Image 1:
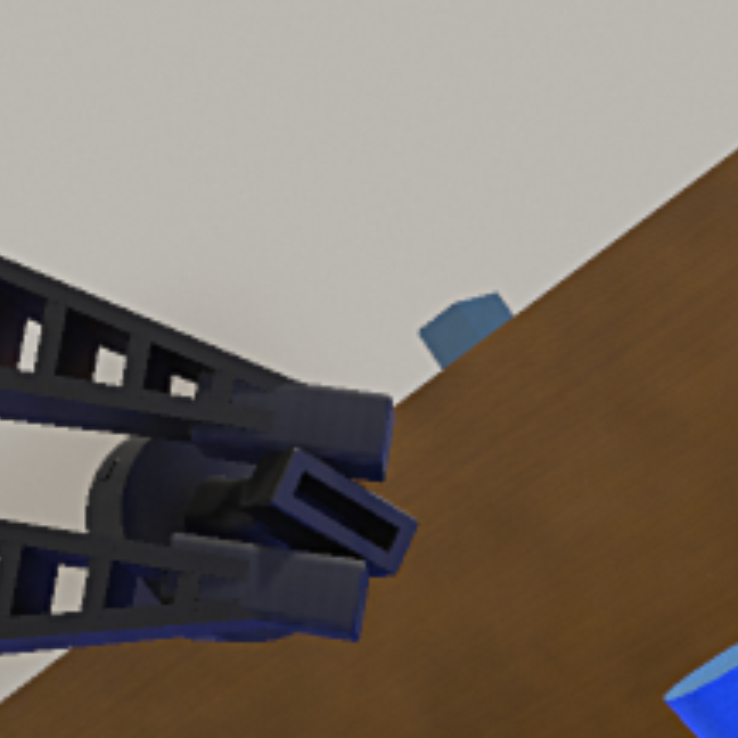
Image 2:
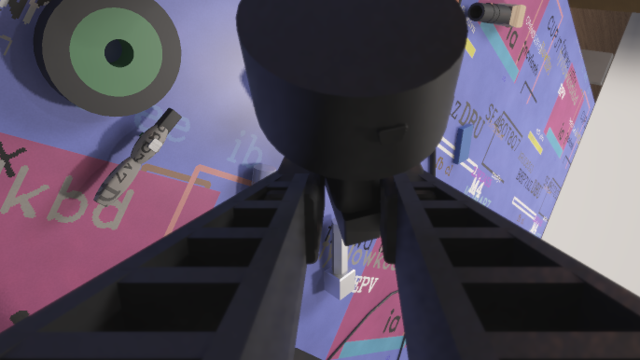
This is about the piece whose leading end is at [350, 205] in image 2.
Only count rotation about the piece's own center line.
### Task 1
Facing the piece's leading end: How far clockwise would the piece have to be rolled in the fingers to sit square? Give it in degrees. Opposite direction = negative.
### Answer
-17
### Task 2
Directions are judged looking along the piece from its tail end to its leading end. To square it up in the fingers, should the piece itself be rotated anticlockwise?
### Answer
No
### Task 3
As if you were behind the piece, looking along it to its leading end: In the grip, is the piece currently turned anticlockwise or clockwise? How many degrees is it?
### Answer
Anticlockwise, 17°
